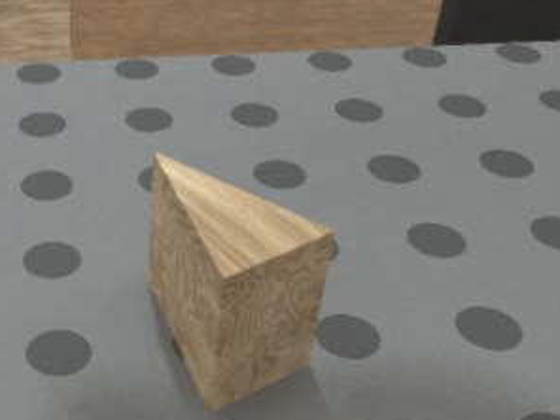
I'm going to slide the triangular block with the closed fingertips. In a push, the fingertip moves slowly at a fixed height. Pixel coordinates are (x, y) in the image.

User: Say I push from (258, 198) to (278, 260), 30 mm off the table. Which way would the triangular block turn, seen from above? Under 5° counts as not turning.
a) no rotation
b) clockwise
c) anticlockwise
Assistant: b
